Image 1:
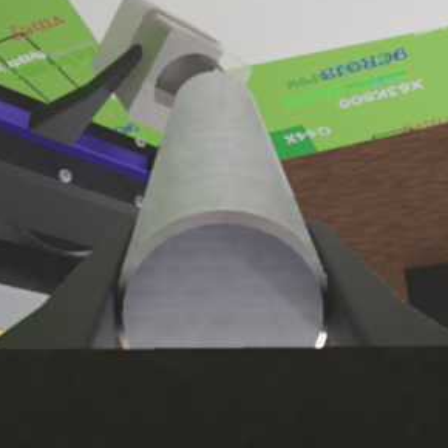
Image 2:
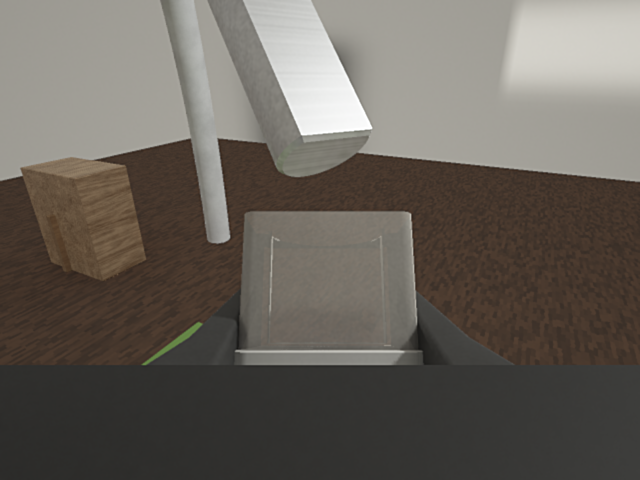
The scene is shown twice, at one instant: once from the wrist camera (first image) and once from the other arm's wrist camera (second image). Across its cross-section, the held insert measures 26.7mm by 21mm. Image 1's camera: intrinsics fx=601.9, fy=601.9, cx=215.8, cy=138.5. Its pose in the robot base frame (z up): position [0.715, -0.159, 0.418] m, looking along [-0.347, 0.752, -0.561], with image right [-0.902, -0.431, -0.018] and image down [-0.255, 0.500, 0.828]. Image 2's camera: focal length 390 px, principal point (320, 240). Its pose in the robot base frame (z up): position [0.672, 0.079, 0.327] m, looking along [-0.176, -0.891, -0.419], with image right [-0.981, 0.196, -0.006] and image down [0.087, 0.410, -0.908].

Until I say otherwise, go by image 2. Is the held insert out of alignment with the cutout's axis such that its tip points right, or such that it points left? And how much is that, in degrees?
right, 22°
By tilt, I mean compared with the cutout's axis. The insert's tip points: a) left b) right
b
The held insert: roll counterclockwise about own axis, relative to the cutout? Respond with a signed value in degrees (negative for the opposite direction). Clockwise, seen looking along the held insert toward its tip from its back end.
29
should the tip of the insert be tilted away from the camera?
no
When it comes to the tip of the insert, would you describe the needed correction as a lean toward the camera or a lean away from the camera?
Toward
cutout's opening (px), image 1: (191, 92)
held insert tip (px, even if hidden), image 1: (214, 113)
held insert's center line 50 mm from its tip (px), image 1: (216, 156)
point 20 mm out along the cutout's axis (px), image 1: (212, 111)
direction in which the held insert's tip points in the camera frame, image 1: [-0.01, -0.25, 0.97]
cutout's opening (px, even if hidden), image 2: (326, 233)
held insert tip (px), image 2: (326, 152)
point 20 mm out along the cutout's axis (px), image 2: (326, 158)
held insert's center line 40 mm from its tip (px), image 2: (270, 28)
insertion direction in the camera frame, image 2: [0.00, 0.97, -0.24]
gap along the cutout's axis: 21.4 mm
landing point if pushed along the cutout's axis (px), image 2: (326, 233)
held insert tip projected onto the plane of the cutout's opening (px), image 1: (191, 92)
